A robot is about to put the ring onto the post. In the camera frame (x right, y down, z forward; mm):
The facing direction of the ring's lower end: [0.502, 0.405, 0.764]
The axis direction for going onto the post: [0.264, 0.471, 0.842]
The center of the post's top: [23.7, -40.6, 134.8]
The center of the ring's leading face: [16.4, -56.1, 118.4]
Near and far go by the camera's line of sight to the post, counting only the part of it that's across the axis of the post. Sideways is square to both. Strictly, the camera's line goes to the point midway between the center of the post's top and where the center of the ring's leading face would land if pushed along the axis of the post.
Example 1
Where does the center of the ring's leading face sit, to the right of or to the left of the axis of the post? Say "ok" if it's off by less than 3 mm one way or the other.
ok
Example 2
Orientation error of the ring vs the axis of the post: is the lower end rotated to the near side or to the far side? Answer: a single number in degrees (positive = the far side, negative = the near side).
1
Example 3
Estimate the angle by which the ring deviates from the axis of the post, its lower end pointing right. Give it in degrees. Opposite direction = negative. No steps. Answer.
15
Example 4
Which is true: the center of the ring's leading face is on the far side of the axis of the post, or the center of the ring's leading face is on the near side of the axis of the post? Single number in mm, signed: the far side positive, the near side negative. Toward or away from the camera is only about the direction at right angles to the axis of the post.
6
